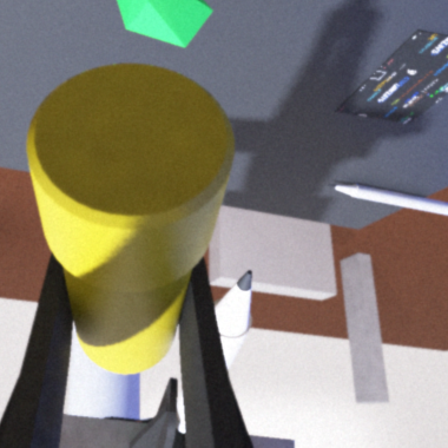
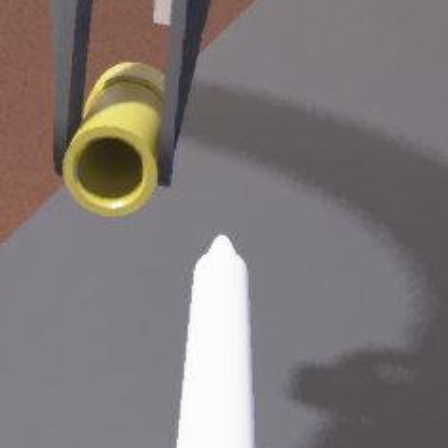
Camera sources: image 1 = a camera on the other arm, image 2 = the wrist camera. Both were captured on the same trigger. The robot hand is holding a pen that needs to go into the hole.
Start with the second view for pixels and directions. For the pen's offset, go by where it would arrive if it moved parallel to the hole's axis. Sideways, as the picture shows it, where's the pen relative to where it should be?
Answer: Too far right
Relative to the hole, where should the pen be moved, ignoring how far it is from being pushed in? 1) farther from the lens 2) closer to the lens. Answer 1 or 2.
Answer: 2
